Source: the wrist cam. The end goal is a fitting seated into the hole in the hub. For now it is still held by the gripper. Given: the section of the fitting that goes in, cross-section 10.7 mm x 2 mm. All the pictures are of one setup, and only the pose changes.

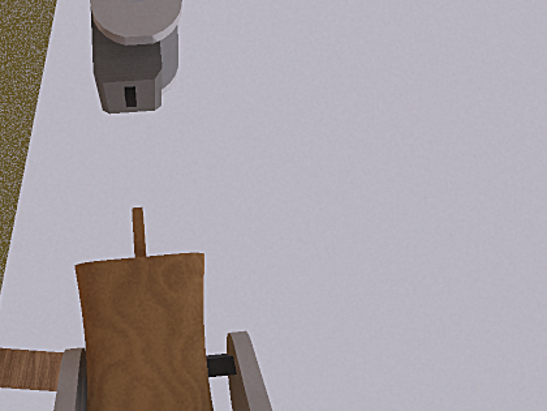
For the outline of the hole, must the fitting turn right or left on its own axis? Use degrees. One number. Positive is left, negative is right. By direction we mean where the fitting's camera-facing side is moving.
0
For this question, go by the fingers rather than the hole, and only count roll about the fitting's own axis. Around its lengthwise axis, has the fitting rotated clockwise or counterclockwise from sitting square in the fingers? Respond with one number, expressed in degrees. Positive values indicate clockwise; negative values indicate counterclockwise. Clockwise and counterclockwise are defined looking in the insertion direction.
0
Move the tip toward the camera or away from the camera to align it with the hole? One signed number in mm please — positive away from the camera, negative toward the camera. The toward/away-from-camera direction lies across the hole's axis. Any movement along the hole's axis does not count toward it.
0

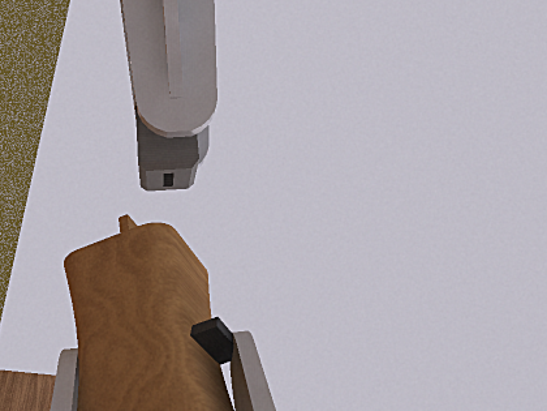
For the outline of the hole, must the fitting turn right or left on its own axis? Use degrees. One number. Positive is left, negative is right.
-21
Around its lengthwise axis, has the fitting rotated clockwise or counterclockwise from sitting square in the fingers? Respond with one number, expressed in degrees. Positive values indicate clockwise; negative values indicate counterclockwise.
-21
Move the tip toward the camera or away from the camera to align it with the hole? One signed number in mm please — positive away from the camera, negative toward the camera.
8

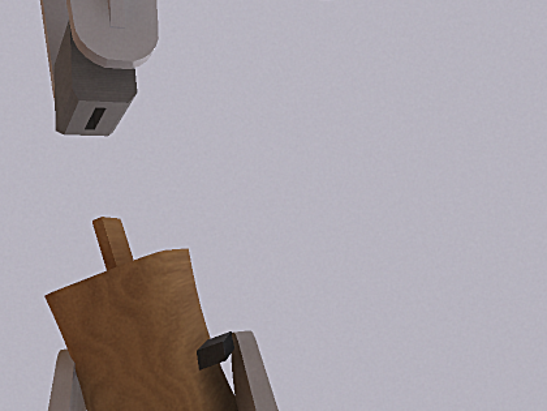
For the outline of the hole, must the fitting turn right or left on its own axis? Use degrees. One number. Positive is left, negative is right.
-35
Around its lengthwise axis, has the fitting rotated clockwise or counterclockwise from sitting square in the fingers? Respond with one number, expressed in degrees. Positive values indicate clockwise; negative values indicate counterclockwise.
-16
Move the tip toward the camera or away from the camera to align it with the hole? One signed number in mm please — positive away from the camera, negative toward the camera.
4
